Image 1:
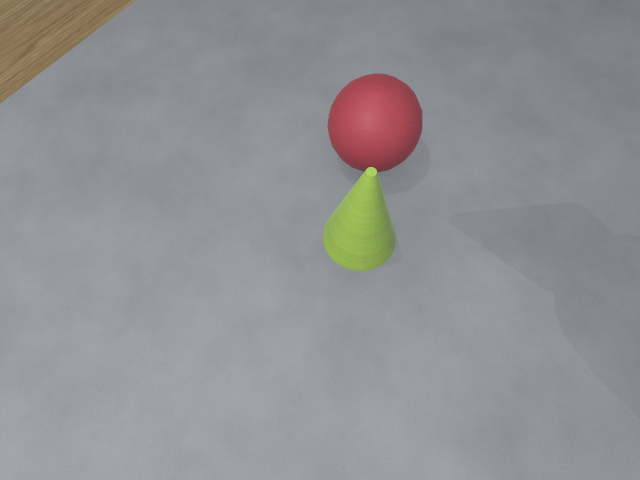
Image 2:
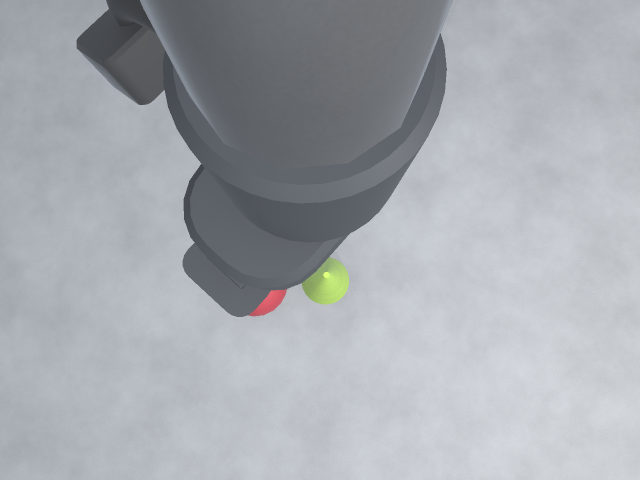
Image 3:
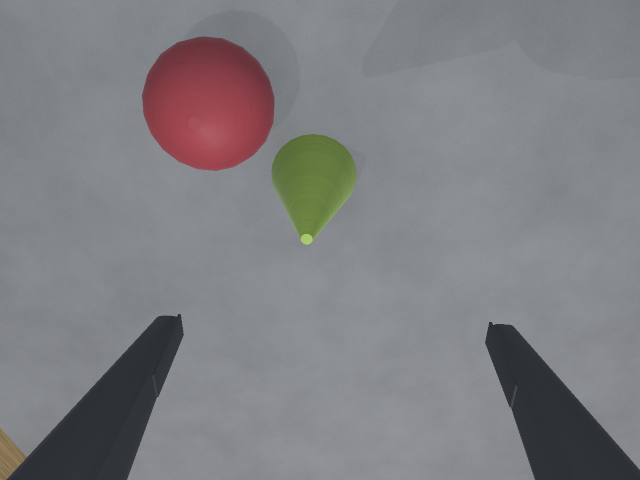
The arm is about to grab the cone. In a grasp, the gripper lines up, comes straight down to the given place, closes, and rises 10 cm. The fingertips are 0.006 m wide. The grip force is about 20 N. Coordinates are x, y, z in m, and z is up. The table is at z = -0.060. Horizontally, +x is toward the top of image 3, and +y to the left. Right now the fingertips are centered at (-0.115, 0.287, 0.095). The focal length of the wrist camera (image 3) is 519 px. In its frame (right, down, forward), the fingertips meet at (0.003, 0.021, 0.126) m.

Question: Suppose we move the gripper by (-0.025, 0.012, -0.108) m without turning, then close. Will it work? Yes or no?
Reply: Yes

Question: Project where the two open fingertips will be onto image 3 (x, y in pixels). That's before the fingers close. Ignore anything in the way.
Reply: (225, 218) and (390, 222)

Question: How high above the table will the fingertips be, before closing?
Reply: 0.048 m

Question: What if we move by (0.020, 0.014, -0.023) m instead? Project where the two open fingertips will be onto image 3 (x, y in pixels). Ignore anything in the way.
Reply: (144, 209) and (422, 215)

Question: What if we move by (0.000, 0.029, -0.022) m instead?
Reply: (101, 273) and (363, 280)

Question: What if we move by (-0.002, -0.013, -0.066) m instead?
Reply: (267, 215) and (475, 219)

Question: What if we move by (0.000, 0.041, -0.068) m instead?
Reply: (119, 205) and (323, 209)

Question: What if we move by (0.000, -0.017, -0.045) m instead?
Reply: (273, 238) and (506, 243)
